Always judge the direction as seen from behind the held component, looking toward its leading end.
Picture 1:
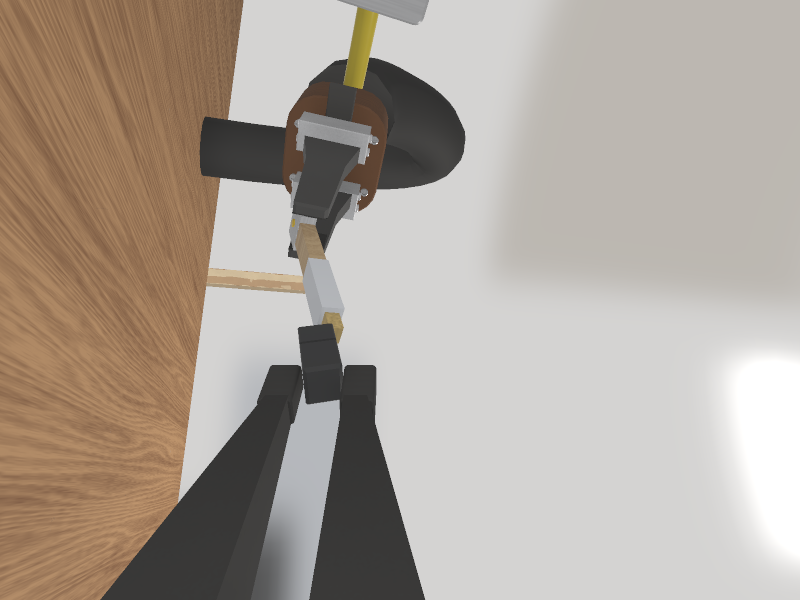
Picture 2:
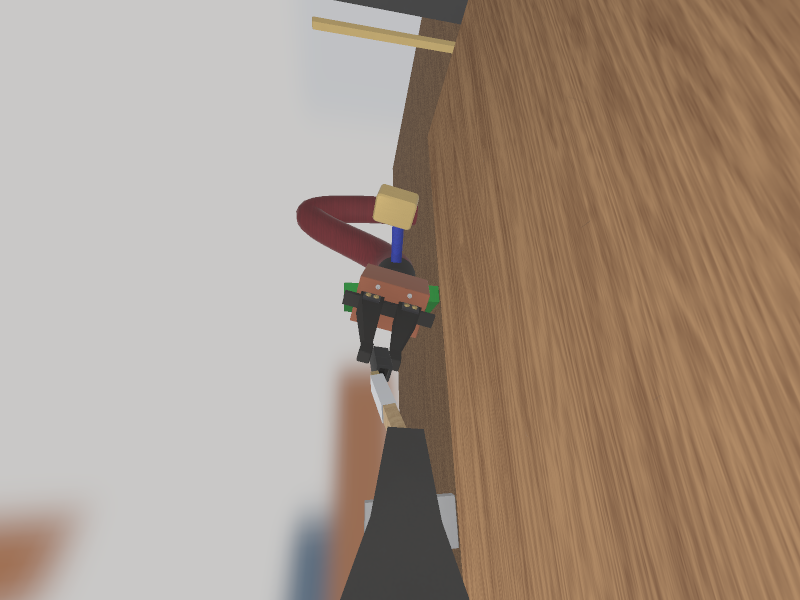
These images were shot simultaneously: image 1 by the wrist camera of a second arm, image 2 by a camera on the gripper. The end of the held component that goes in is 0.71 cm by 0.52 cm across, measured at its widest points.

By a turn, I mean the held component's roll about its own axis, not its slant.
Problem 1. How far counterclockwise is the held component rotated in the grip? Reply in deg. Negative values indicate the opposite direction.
6.2

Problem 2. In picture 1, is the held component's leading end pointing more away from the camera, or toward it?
toward
